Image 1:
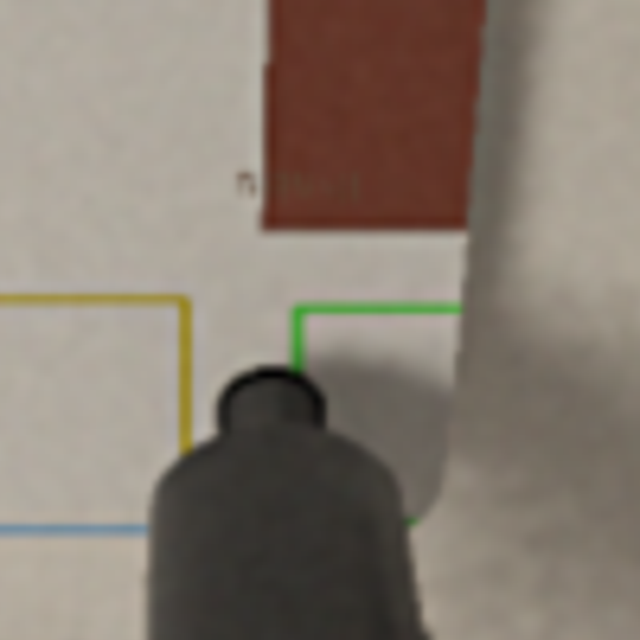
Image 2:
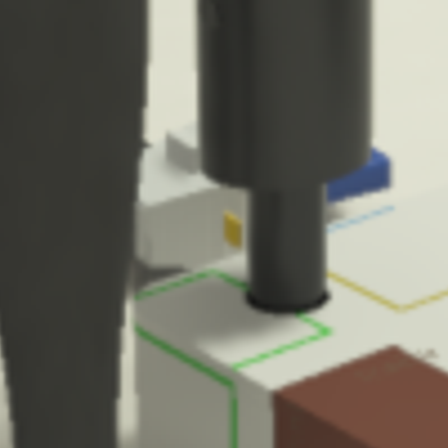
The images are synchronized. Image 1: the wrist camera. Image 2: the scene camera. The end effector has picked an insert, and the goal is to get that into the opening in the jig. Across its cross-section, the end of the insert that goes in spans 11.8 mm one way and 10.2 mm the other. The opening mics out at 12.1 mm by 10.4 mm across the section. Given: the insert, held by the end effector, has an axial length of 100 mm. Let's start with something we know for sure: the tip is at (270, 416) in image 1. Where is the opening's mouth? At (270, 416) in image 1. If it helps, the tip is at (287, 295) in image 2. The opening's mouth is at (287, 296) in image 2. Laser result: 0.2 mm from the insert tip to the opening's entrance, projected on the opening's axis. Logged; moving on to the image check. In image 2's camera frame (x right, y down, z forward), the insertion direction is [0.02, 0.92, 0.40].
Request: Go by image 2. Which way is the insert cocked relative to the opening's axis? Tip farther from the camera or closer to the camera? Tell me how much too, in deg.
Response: 0°
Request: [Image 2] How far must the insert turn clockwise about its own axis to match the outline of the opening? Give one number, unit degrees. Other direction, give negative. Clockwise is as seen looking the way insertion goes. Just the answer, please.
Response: 0
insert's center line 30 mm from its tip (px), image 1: (280, 580)
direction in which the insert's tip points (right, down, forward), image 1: [0.00, -0.62, 0.79]
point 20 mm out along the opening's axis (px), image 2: (285, 152)
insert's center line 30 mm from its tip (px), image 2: (285, 76)
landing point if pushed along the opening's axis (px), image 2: (287, 296)
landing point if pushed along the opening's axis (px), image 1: (270, 415)
